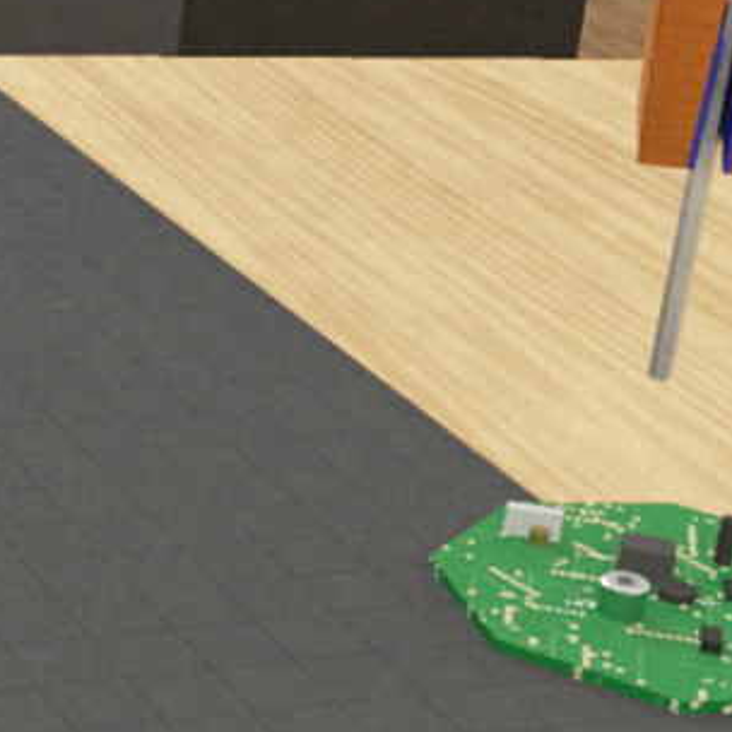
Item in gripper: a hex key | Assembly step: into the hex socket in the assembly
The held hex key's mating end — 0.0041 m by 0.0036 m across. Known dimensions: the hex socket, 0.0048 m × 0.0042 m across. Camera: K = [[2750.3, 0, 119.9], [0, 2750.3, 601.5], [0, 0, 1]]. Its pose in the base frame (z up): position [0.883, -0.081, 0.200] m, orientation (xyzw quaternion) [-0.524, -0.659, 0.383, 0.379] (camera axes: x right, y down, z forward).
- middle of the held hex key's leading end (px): [659, 378]
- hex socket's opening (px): [626, 580]
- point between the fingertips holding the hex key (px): [707, 138]
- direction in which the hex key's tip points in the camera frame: [-0.11, 0.90, 0.42]
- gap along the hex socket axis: 33 mm
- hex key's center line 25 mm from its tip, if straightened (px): [687, 233]
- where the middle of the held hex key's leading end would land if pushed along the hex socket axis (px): [624, 558]
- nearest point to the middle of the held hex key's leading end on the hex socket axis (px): [661, 397]

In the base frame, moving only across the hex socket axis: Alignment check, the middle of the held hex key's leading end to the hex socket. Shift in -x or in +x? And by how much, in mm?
10 mm +x

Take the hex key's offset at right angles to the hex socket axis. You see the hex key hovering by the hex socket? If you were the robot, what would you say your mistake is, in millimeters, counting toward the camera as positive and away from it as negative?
-10 mm

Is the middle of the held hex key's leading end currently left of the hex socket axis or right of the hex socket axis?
left

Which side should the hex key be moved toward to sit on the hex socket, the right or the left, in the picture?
right

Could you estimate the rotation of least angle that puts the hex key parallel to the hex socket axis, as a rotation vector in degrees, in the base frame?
[0, 0, 0]

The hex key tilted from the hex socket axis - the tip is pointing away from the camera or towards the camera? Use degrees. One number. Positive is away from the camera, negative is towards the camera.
0

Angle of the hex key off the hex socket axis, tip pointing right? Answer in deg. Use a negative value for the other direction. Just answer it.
0

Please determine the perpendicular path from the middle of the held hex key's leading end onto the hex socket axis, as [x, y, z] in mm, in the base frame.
[9.6, 0.3, 0.0]

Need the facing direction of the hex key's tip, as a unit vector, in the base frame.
[0.00, -0.01, -1.00]

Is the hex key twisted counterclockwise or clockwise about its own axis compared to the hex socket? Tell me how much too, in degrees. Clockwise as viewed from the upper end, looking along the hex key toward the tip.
Unclear from this view: somewhere between 26 degrees clockwise and 19 degrees counterclockwise. A closer look or another angle would help.
